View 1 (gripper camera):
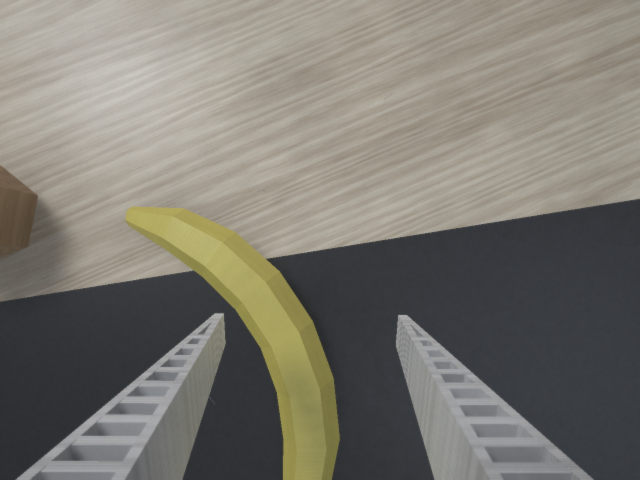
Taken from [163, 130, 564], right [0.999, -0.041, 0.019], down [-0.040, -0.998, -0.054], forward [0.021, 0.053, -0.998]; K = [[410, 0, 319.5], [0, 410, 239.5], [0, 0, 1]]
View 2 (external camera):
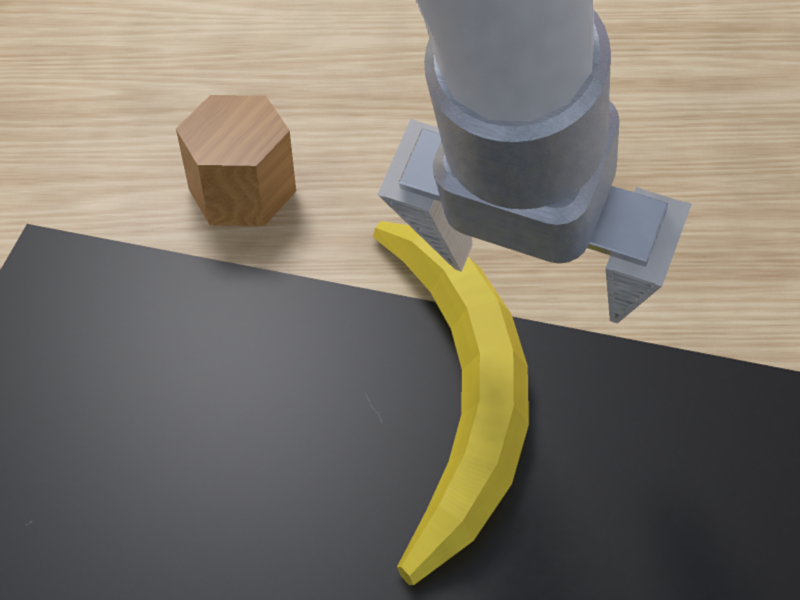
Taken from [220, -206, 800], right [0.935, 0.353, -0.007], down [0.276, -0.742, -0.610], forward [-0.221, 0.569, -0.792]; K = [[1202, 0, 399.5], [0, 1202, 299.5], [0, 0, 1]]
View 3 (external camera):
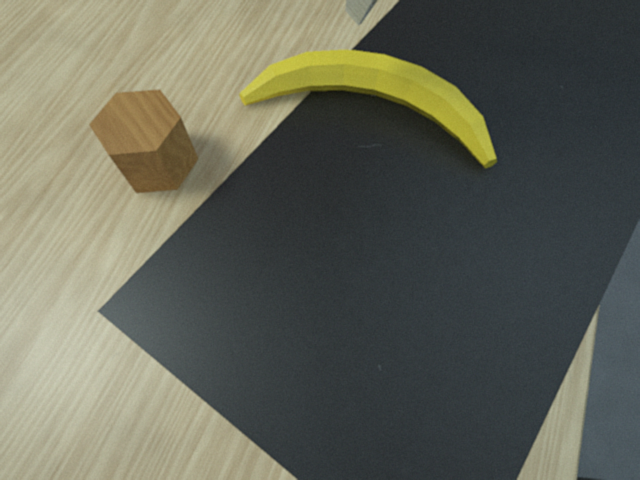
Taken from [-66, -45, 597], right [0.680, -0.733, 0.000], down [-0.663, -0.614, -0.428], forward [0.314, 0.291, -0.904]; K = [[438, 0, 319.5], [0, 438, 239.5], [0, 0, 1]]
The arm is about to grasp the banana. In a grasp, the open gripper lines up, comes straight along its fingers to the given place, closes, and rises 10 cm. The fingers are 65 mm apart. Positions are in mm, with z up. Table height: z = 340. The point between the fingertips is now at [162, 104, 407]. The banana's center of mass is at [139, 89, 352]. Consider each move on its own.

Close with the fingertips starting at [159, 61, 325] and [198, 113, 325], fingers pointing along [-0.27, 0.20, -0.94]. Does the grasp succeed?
No

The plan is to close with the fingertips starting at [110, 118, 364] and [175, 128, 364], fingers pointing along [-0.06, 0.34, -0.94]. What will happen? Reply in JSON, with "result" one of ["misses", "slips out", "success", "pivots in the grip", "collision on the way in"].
{"result": "slips out"}

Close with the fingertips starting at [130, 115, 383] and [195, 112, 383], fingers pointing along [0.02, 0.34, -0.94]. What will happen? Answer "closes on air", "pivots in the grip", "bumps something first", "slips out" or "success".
closes on air

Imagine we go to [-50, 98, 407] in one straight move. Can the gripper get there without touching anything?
Yes.

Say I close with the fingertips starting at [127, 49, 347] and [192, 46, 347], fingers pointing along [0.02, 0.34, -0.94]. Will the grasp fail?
No.

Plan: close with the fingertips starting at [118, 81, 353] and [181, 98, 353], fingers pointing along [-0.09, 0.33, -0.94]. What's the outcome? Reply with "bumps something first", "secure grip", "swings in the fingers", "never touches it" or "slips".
secure grip
